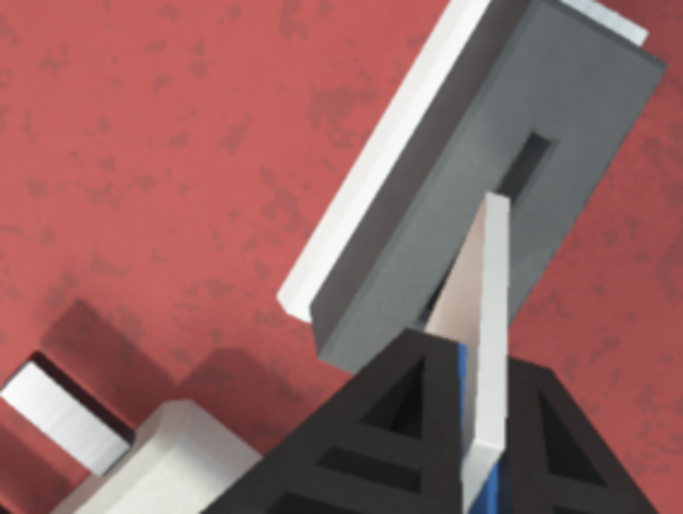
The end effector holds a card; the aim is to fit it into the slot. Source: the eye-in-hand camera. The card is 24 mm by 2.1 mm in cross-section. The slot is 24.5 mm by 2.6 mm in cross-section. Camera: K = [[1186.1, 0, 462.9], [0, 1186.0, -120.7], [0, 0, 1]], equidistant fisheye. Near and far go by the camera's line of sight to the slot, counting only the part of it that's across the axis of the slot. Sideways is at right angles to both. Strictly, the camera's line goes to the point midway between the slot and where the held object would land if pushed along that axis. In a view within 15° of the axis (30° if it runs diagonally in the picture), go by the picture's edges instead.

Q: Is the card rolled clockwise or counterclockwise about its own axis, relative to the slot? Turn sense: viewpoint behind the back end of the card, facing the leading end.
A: Counterclockwise
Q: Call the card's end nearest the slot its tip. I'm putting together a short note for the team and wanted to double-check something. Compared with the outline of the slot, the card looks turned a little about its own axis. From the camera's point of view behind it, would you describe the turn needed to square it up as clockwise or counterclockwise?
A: Clockwise
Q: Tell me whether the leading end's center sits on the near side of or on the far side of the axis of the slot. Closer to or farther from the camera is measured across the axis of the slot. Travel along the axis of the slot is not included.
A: Near side
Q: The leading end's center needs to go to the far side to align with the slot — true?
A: Yes
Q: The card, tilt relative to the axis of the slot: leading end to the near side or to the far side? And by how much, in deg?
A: Near side, 6.1°
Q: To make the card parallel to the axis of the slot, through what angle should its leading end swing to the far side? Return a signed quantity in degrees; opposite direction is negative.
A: +6.1
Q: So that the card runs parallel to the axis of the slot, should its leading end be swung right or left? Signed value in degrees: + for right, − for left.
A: -17.7
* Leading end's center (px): [453, 291]
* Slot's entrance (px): [485, 234]
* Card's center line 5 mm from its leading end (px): [451, 324]
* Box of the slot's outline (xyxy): [417, 132, 553, 331]
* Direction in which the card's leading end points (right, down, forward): [0.04, -0.30, 0.95]
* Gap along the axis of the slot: 14 mm
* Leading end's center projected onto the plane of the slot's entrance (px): [428, 237]
